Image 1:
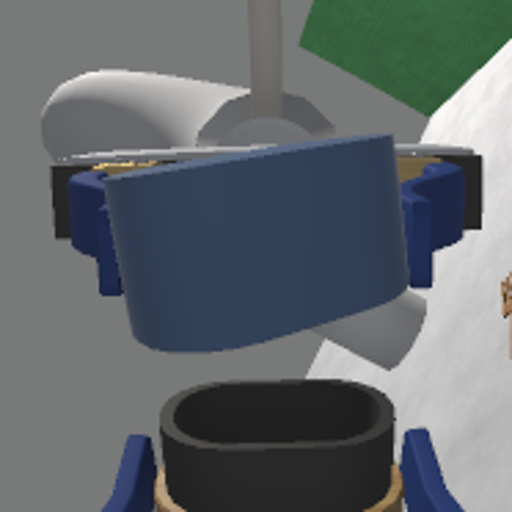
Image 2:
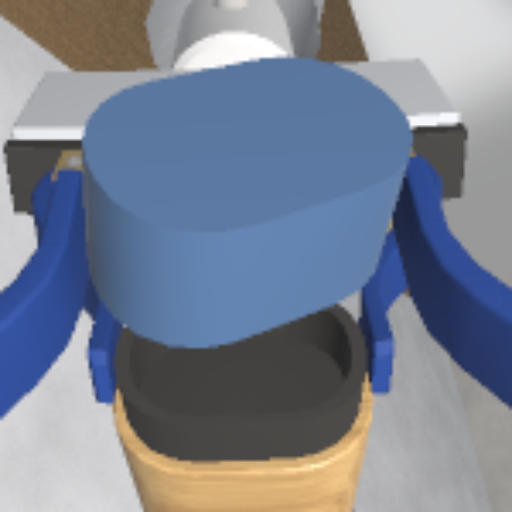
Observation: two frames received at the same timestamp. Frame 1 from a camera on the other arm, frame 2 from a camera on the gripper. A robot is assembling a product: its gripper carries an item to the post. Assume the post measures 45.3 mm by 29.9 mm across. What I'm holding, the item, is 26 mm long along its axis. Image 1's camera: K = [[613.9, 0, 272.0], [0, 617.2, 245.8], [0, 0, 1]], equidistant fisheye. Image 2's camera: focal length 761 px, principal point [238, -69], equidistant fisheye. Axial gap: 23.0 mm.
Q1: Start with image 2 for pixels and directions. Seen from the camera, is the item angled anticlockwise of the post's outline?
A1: Yes
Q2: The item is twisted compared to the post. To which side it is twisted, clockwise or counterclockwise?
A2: Counterclockwise
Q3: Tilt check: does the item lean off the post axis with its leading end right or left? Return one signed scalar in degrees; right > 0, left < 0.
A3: -6.8
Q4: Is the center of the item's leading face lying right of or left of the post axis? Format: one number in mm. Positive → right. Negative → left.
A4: 0
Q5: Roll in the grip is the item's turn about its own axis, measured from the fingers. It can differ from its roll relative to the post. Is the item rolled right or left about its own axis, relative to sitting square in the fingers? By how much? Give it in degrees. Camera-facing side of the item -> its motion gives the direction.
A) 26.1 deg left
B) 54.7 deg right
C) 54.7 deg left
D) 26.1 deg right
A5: D
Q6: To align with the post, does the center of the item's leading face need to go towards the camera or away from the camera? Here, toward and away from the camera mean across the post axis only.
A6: Towards
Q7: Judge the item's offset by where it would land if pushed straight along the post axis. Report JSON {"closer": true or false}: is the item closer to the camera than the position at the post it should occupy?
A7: {"closer": false}
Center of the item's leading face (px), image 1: [272, 303]
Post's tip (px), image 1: [277, 410]
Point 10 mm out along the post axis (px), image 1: [276, 362]
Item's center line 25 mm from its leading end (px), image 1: [251, 158]
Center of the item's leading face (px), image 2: [237, 250]
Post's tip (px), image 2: [240, 354]
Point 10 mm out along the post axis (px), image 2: [238, 322]
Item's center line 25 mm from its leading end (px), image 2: [252, 136]
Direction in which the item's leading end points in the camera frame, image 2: [-0.09, 0.91, 0.40]
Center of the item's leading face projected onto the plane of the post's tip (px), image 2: [241, 330]
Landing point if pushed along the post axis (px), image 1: [275, 423]
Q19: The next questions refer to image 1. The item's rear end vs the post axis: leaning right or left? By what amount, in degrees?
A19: Left, 6.8 deg
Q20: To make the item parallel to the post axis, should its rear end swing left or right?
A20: Right
